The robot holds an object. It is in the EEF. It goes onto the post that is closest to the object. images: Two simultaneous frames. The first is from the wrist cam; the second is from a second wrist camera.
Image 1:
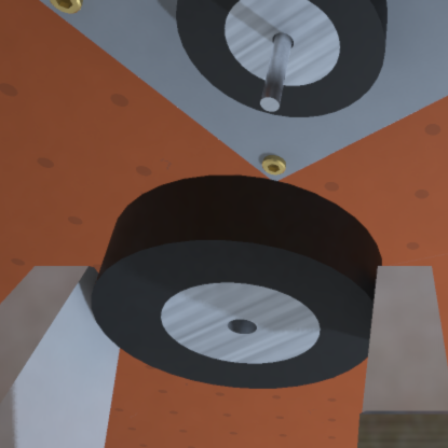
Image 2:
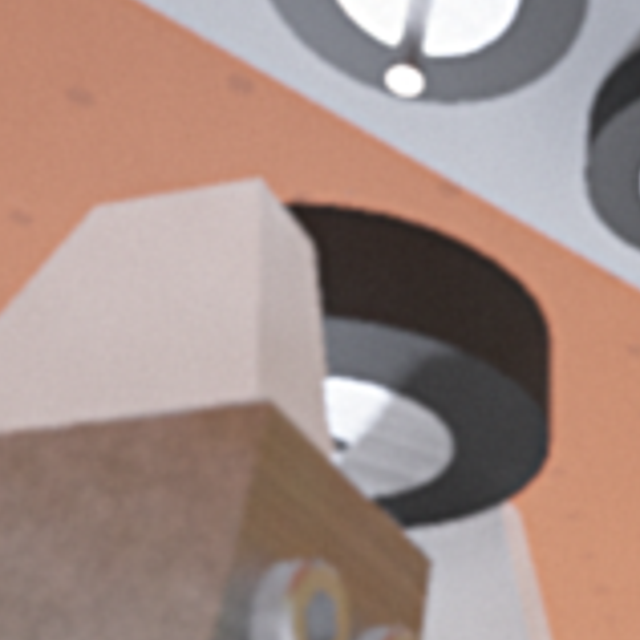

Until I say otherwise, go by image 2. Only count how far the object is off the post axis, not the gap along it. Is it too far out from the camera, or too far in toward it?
Too far out from the camera, 2 mm.
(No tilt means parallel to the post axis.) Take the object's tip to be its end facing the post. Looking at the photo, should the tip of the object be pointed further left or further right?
It should be pointed further right.
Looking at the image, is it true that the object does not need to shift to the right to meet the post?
No
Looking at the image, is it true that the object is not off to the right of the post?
Yes
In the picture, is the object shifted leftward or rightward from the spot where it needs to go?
It's shifted leftward.
